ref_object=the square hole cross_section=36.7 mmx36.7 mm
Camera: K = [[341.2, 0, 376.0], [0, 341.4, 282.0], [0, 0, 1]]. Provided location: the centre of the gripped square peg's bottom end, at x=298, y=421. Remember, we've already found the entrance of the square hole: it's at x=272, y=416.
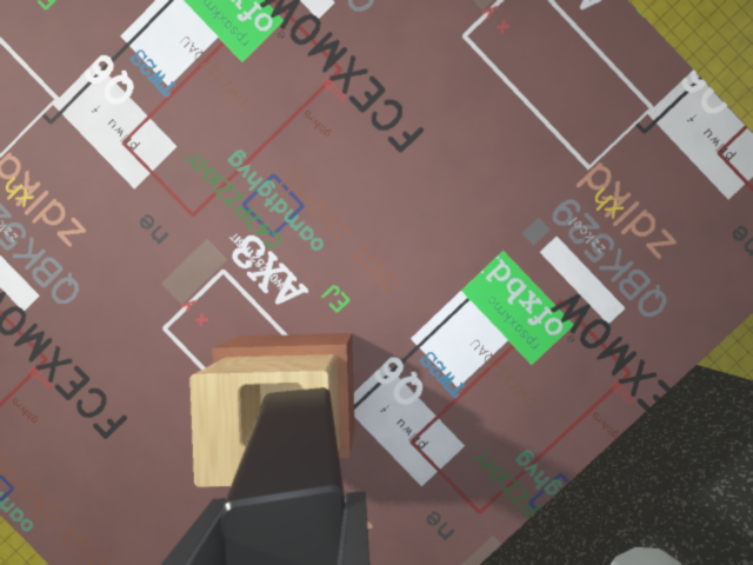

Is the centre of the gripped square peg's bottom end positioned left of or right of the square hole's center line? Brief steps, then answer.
Tip at x=298, y=421, square hole at x=272, y=416
Gap along the axis ≈ 4.8 mm
Pushed straight in, it lands at x=300, y=417
Its miss has a component of 28.6 px right
Scale that way ≈ 1.74 px/mm
Offset = 28.6 / 1.74 = 16.4 mm
Final answer: Right
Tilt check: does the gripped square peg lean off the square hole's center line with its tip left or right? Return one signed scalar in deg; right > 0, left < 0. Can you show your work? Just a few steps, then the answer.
Tip at x=298, y=421
50 mm back along its center line: x=293, y=474
If it were straight, that would be at x=269, y=473
The difference has a component of 23.4 px right
At about 2.41 px/mm, that's 23.4 / 2.41 = 9.7 mm
Its tail end leans asin(9.7 / 50) = 11° that way, so its tip points left
Final answer: -11
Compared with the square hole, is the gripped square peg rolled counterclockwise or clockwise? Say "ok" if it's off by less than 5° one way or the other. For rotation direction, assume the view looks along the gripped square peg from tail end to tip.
ok
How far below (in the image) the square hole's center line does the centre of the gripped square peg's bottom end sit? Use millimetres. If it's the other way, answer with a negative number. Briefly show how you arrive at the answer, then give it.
Tip at x=298, y=421, square hole at x=272, y=416
Gap along the axis ≈ 4.8 mm
Pushed straight in, it lands at x=300, y=417
Its miss has a component of 0.9 px down in the image
Scale that way ≈ 1.73 px/mm
Offset = 0.9 / 1.73 = 0.5 mm
Final answer: 0.5
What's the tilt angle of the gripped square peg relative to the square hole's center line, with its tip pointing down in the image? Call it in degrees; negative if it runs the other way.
-1
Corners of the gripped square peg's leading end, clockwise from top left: x=265, y=394, x=327, y=388, x=330, y=446, x=268, y=454
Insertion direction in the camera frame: [0.01, -0.02, 1.00]
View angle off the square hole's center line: 28°
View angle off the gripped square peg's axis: 24°
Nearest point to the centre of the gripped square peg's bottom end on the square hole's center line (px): x=269, y=420
